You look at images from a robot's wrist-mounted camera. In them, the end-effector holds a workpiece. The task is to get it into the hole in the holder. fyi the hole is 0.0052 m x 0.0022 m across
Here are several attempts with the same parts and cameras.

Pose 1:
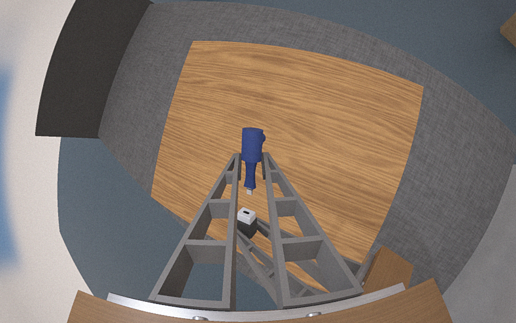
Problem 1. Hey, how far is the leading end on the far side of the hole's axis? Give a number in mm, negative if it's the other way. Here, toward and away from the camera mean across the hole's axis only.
0

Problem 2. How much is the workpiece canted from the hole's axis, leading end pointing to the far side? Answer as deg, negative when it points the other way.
-7
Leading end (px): (249, 193)
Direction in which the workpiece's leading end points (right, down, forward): [-0.06, 0.93, 0.36]

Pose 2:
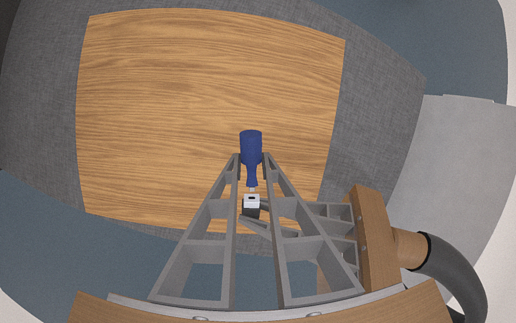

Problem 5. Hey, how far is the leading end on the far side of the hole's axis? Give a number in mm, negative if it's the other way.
2

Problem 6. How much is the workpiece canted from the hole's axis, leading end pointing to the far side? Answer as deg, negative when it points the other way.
-7
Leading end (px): (252, 190)
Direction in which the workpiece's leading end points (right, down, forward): [0.01, 0.83, 0.55]

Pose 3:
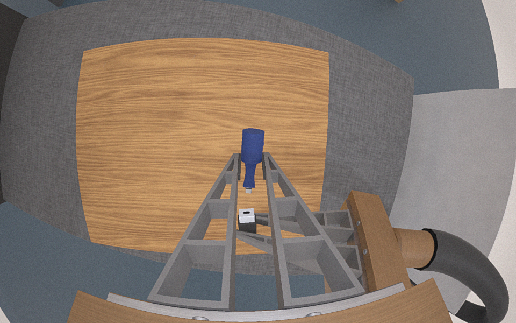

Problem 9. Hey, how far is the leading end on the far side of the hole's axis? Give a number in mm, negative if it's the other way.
3

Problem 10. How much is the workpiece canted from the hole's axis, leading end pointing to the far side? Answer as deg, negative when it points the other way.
-7
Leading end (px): (248, 192)
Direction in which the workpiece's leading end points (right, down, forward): [-0.09, 0.90, 0.44]

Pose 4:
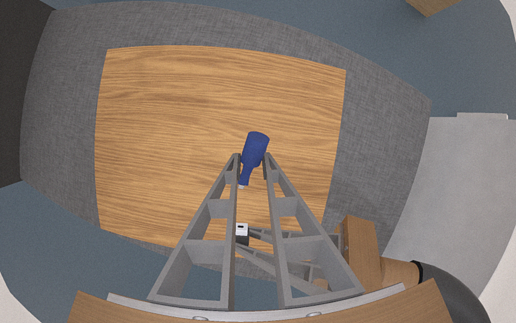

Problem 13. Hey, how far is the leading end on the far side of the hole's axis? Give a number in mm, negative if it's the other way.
6

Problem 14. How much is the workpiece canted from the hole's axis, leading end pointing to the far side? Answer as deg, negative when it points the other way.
6
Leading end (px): (240, 187)
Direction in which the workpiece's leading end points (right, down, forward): [-0.29, 0.75, 0.59]

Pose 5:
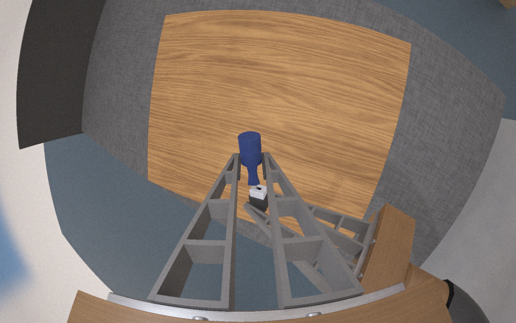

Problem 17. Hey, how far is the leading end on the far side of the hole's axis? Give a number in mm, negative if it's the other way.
-5

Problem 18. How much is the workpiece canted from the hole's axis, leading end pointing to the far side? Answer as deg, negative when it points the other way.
0
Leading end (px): (254, 188)
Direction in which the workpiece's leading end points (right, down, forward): [0.06, 0.76, 0.64]

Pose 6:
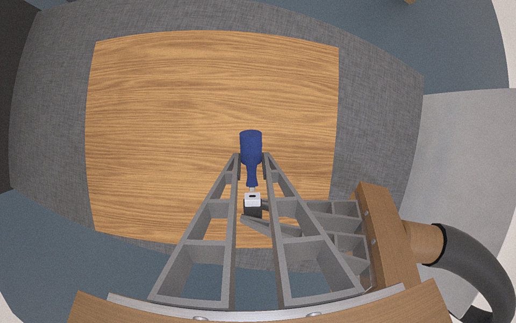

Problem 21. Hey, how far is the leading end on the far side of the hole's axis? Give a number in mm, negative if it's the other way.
0

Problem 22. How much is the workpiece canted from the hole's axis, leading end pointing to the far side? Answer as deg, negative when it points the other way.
0
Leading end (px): (252, 190)
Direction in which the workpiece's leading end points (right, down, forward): [0.01, 0.83, 0.55]
